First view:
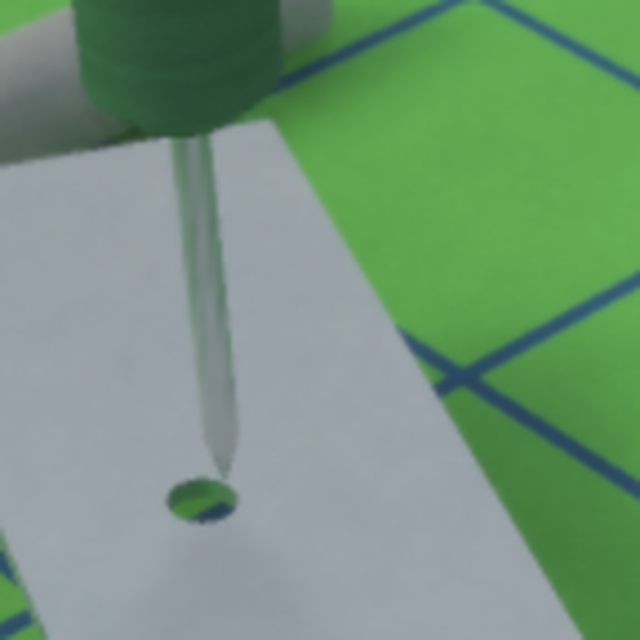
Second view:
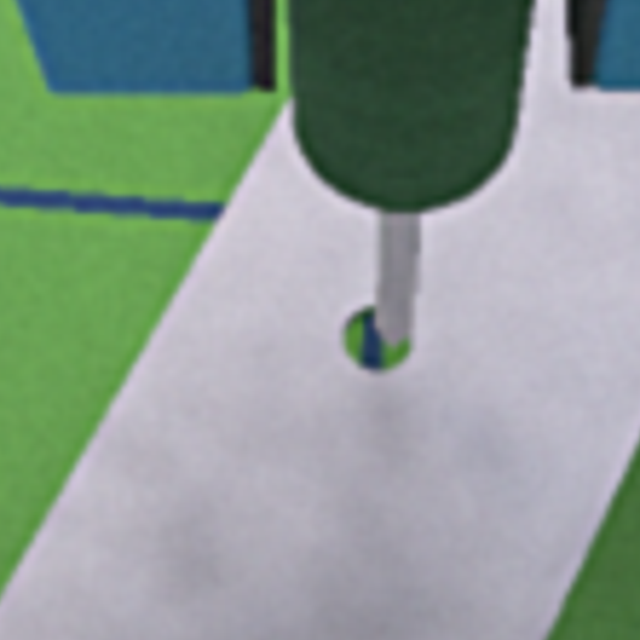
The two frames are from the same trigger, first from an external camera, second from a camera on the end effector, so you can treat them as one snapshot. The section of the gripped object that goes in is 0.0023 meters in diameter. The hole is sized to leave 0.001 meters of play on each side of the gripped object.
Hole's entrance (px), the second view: (377, 338)
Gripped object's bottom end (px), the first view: (225, 478)
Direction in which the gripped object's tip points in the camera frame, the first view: [0.07, 0.71, 0.70]
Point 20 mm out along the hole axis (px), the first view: (197, 222)

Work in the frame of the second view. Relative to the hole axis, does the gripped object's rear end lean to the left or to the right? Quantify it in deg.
4 degrees left

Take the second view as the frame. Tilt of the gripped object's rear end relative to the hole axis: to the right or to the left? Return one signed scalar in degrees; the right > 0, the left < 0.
-4
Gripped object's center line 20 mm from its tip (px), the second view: (401, 194)
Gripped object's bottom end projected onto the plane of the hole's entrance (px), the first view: (225, 503)
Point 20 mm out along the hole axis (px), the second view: (409, 199)
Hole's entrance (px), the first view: (202, 500)

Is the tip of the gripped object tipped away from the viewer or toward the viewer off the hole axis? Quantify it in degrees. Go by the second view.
1 degree toward
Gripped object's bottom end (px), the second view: (393, 345)

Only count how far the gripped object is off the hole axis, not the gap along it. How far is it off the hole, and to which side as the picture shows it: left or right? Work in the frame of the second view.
1.0 mm to the right
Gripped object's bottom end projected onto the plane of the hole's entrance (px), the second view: (390, 357)

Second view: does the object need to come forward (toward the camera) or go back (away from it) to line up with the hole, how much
back, 1.0 mm

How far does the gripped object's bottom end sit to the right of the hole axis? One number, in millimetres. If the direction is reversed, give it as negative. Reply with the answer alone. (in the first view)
1.4

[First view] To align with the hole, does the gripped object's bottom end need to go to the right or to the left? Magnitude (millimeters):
1.4 mm left

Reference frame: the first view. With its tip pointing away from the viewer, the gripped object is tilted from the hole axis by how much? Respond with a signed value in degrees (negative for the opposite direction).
1
